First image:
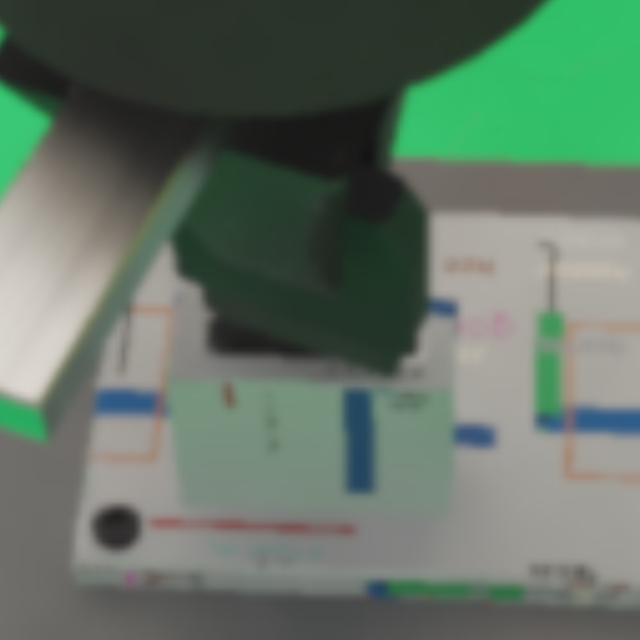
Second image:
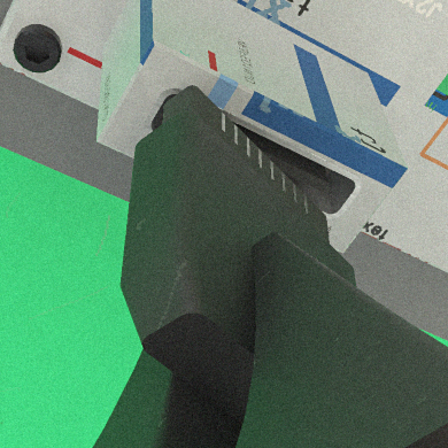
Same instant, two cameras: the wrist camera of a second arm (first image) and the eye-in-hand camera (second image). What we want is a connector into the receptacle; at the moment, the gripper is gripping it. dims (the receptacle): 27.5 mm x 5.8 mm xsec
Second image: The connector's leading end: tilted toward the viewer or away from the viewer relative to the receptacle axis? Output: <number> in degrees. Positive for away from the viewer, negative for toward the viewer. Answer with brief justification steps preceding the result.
If it were straight, the connector would be seen about 31° from end-on
It's seen about 37° from end-on
Its rear end leans 37 - 31 = 6° away from the viewer, so its leading end points toward the viewer
Answer: -6
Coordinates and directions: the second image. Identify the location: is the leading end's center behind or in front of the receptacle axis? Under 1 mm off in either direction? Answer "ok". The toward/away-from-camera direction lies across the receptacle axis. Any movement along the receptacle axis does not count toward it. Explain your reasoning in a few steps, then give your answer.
The second image: leading end at (249,164), receptacle at (256,156)
The first image: leading end at (304,330), receptacle at (313,337)
Let g be the gap along the axis, d the offset away from the second image's camera, and s the offset to the right in the second image
s ≈ -1.0 mm
In the second image it looks 0.7 mm out along the axis: 0.51 g + 0.86 d + 0.01 s = 0.7
In the first image it looks 1.0 mm out along the axis: 0.62 g - 0.65 d + 0.44 s = 1.0
Solving: g = 2.0 mm, d = -0.3 mm
Answer: ok
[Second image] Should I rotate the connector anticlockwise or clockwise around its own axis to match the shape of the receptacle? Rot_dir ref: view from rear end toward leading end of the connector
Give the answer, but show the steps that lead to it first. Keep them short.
Across its leading end, its midline runs from (233,174) to (265,153)
Matched to the receptacle, that would run from (238,178) to (260,149)
So it's rolled about 20° clockwise
Answer: anticlockwise
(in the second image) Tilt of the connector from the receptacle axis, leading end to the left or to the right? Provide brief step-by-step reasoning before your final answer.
Leading end at (249,164)
20 mm back along its center line: (252,276)
If it were straight, that would be at (265,258)
The difference has a component of 15.8 px to the left
At about 9.26 px/mm, that's 15.8 / 9.26 = 1.7 mm
Its rear end leans asin(1.7 / 20) = 5° that way, so its leading end points to the right
Answer: right
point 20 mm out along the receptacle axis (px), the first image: (308,235)
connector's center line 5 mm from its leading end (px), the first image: (303,310)
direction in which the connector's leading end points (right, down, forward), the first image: [0.01, 0.44, 0.90]
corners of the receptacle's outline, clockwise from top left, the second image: (169,90), (359,183), (334,216), (147,129)
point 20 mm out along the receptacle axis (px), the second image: (273,248)
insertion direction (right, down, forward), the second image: [-0.08, -0.60, 0.80]
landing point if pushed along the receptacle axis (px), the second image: (247,156)
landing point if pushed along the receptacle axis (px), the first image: (305,339)
